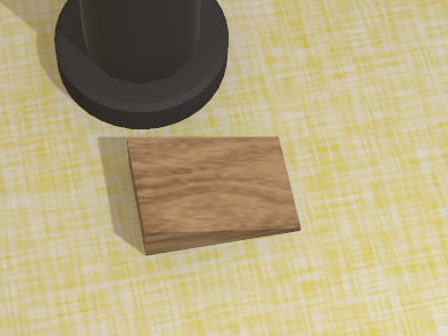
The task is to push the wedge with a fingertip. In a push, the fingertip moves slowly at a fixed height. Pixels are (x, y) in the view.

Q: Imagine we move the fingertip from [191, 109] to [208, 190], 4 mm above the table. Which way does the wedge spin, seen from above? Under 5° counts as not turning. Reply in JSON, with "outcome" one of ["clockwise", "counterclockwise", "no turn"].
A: {"outcome": "clockwise"}
